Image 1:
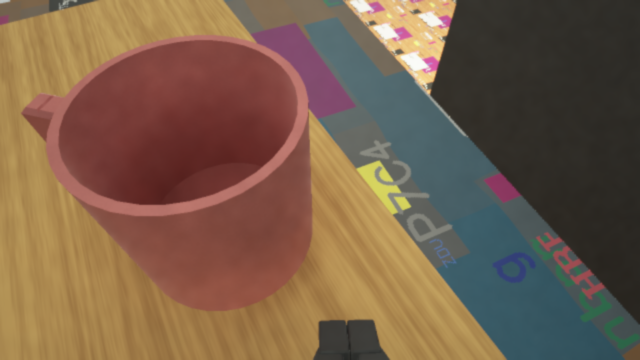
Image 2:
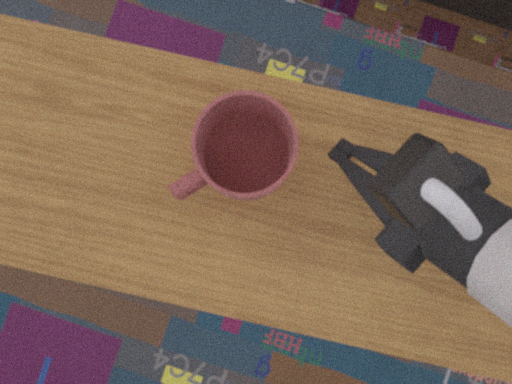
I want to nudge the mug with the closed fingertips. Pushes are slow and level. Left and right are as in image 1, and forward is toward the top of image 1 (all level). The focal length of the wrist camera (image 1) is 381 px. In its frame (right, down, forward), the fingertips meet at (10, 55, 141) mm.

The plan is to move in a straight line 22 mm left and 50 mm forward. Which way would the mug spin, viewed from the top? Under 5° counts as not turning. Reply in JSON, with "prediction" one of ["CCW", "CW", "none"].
{"prediction": "CCW"}

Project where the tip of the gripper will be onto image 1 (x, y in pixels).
(293, 213)

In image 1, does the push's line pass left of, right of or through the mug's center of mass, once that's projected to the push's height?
Right of it
